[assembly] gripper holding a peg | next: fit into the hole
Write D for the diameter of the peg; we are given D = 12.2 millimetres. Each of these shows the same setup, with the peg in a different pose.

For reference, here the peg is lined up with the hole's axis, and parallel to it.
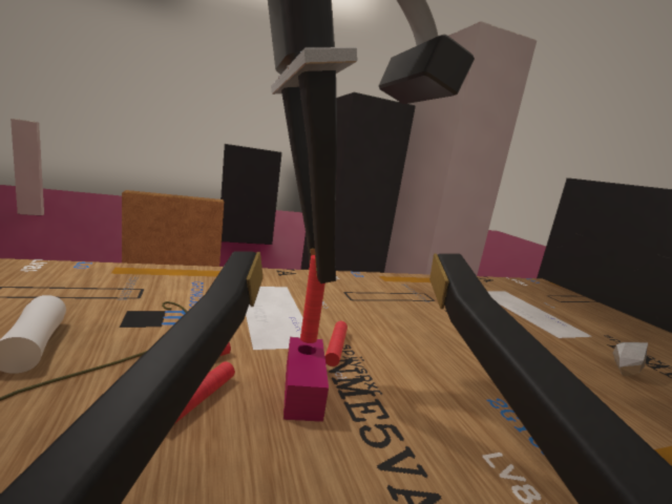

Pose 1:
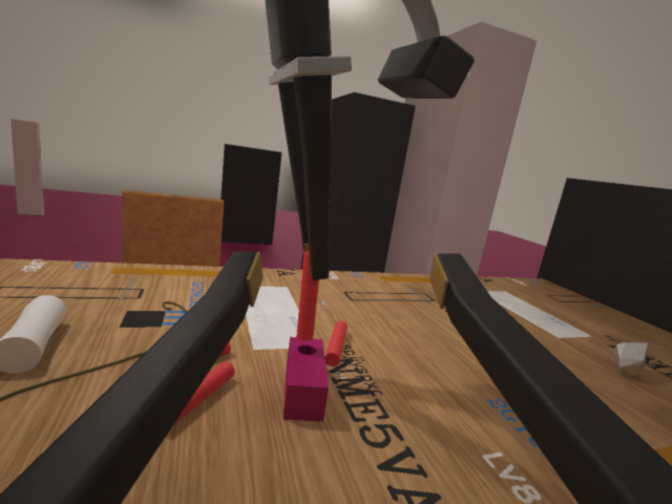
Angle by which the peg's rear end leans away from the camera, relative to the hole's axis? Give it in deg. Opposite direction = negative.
7

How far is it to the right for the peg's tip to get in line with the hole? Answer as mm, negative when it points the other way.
2.8
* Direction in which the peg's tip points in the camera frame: [-0.10, 0.99, 0.12]

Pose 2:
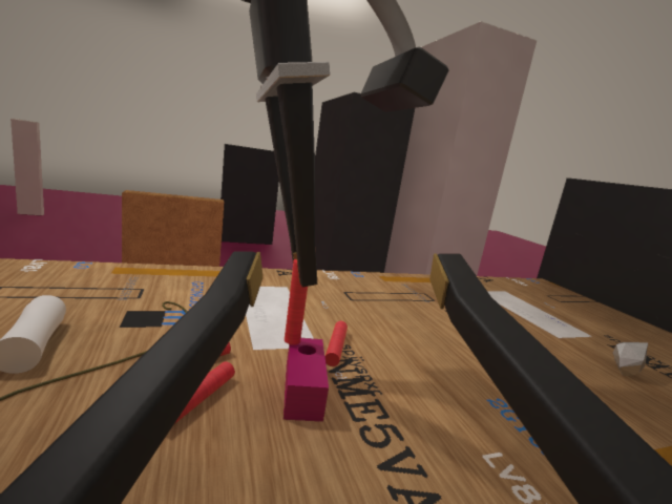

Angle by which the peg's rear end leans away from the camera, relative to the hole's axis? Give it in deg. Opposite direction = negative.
0

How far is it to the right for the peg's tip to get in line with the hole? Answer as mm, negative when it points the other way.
11.4
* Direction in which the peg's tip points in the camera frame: [-0.14, 0.96, 0.25]

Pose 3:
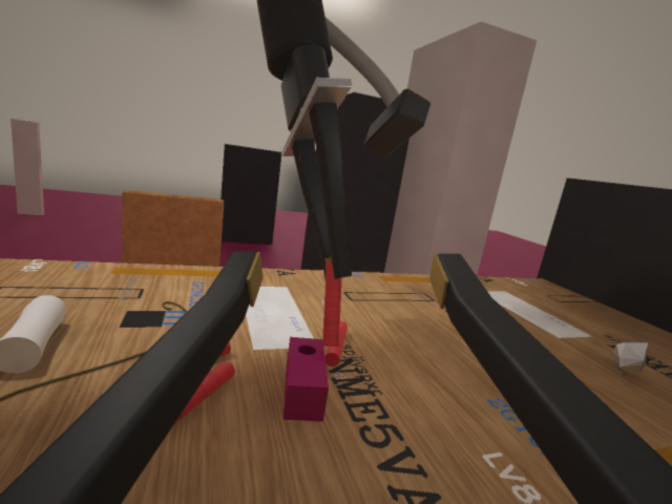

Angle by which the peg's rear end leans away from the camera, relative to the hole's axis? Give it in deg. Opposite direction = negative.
24

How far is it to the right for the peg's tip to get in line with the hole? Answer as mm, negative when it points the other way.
-16.3
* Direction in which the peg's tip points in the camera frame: [-0.04, 0.98, -0.17]

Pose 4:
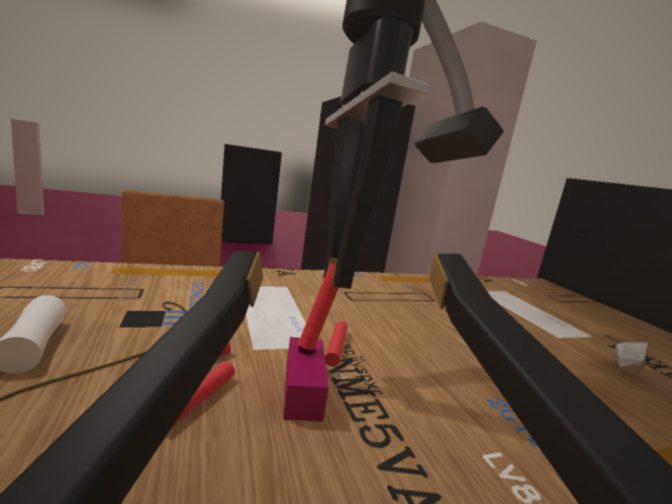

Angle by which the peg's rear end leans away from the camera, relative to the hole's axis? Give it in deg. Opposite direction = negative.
14

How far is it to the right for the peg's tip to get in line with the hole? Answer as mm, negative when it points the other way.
1.2
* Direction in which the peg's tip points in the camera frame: [-0.38, 0.93, -0.01]

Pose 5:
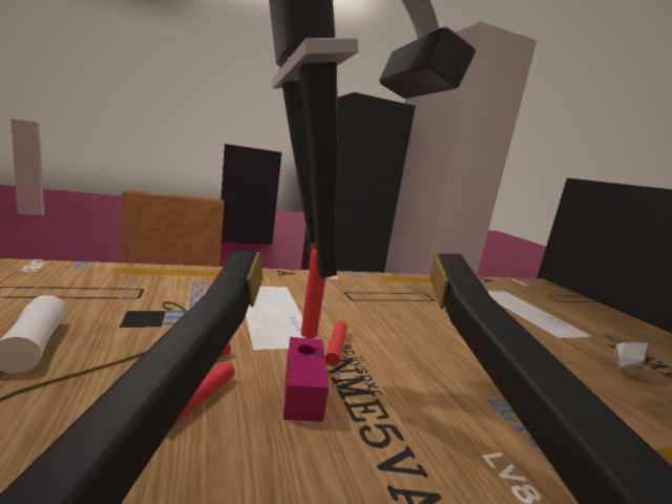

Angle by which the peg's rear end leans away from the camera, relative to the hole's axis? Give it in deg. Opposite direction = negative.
0

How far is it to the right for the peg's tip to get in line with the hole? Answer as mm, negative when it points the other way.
0.2
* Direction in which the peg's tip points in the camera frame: [-0.15, 0.96, 0.25]

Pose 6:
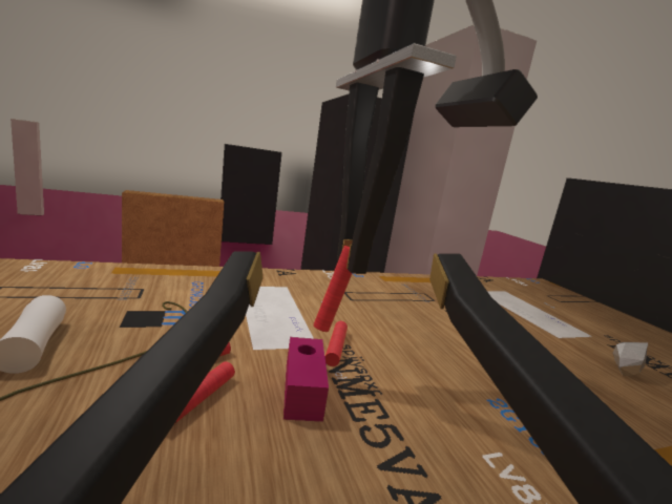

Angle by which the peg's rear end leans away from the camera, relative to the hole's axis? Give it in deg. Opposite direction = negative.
4

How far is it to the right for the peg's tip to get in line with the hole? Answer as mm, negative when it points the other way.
-7.7
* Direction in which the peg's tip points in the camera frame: [-0.36, 0.92, 0.17]
